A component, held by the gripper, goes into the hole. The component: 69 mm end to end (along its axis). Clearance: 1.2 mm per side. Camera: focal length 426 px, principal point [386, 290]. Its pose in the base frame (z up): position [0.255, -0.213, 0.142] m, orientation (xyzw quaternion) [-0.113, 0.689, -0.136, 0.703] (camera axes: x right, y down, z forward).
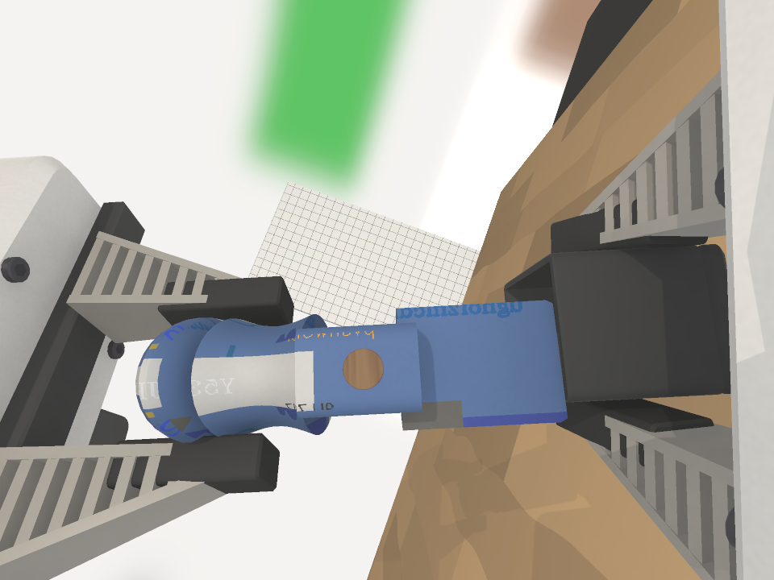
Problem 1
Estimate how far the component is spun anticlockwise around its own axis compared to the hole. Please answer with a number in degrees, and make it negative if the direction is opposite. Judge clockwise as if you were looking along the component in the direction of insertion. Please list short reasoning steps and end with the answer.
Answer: Across its tip, its midline runs from [529, 314] to [540, 411]
Matched to the hole, that would run from [529, 313] to [539, 411]
So it's rolled about 2° anticlockwise
Answer: +2
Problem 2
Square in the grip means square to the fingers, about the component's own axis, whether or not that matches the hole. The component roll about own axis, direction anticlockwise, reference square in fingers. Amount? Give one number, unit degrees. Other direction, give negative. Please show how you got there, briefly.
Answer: Across its tip, its midline runs from [529, 314] to [540, 411]
Square in the fingers, that would run from [524, 320] to [546, 408]
So it's rolled about 23° clockwise
Answer: -23
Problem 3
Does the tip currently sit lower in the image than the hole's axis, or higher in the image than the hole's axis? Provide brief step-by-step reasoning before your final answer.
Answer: Tip at [534, 361], hole at [529, 331]
Gap along the axis ≈ 0.2 mm
Pushed straight in, it lands at [535, 361]
Its miss has a component of 30.3 px toward the bottom of the picture
Scale that way ≈ 4.95 px/mm
Offset = 30.3 / 4.95 = 6.1 mm
Answer: lower
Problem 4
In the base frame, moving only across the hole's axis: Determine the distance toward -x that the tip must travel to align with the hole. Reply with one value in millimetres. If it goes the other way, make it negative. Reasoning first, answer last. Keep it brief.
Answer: Move toward the bottom of the picture ≈ -6.1 mm, along [-0.11, 0.91, -0.39]
Move further from the camera ≈ 1.9 mm, along [0.99, 0.10, -0.04]
x: -6.1 × -0.11 + 1.9 × 0.99 = 2.6 mm
Answer: -2.6
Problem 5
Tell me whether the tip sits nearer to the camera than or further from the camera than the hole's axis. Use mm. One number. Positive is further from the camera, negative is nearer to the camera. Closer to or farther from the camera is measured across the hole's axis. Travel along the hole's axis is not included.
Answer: -1.9
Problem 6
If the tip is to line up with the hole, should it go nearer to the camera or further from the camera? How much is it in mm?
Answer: 1.9 mm further
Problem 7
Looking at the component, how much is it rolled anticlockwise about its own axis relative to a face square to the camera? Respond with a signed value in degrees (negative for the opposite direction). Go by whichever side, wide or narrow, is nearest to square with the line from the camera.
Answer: +1
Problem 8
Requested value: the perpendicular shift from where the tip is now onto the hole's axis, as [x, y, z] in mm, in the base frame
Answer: [2.6, -5.4, 2.3]
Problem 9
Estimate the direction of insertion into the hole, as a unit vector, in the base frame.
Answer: [0.00, -0.40, -0.92]
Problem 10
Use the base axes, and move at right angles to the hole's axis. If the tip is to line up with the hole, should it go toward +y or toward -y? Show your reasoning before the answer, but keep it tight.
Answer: Move toward the bottom of the picture ≈ -6.1 mm, along [-0.11, 0.91, -0.39]
Move further from the camera ≈ 1.9 mm, along [0.99, 0.10, -0.04]
y: -6.1 × 0.91 + 1.9 × 0.1 = -5.4 mm
Answer: -y
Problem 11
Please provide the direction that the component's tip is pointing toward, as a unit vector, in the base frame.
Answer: [0.00, -0.40, -0.92]
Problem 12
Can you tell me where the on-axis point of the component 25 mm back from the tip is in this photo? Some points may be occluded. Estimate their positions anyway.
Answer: [410, 368]
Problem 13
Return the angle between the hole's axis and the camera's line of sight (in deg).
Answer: 73
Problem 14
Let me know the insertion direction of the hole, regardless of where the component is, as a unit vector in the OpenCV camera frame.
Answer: [1.00, -0.06, -0.01]
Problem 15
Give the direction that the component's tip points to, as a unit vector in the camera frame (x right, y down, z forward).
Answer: [1.00, -0.06, -0.01]
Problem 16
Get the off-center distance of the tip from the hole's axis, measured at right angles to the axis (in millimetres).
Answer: 6.4
